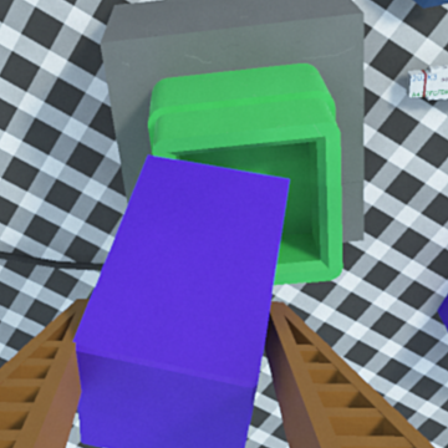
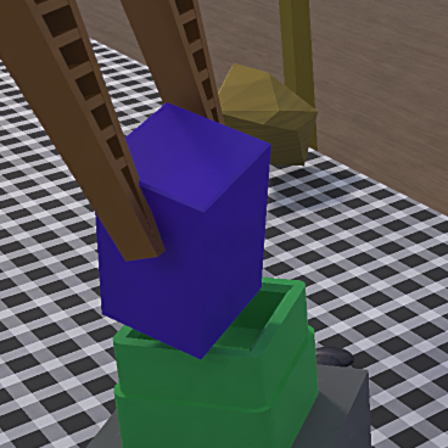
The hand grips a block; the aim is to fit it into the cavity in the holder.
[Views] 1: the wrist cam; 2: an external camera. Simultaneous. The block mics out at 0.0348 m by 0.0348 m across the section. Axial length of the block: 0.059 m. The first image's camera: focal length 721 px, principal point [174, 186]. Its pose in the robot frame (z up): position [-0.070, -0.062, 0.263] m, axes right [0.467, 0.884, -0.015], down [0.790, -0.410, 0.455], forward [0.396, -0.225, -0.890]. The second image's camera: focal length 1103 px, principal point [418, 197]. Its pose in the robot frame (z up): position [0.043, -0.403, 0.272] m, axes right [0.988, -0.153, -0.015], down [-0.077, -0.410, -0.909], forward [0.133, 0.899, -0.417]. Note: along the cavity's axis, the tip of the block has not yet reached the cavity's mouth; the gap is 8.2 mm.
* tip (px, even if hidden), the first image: [212, 216]
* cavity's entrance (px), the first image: [251, 213]
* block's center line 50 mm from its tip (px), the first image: [170, 378]
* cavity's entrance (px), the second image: [212, 310]
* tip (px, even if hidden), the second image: [183, 302]
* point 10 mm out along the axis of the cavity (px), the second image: [210, 283]
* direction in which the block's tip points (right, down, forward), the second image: [-0.14, 0.76, 0.64]
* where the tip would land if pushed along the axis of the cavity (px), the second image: [186, 325]
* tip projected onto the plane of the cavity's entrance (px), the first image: [211, 201]
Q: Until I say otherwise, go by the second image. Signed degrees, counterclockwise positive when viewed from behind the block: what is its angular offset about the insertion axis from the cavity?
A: -10.8
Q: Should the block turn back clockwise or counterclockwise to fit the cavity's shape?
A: counterclockwise
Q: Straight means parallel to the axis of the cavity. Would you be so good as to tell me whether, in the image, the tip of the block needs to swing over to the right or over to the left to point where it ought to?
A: It needs to swing 5.0° over to the right.
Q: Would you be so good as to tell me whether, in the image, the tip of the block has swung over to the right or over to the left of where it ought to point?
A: It has swung 5.0° over to the left.
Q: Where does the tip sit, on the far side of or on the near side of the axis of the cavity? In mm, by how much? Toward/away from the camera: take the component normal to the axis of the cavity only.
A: near side, 7 mm
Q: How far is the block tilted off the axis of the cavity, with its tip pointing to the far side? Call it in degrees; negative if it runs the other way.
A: 17.2
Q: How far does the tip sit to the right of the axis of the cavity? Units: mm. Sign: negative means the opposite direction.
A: -9
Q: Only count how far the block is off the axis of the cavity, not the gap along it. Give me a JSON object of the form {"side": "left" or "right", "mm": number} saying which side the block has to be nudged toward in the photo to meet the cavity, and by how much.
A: {"side": "right", "mm": 9}
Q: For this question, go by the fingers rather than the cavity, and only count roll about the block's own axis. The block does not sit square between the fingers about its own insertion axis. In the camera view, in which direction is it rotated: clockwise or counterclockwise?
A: Clockwise
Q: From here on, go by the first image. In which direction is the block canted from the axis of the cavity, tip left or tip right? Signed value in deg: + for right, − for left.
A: 13.4
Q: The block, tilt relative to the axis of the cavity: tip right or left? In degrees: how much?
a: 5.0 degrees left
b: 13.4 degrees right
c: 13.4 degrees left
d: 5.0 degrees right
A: b
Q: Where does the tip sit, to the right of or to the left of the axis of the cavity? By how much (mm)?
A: left, 10 mm
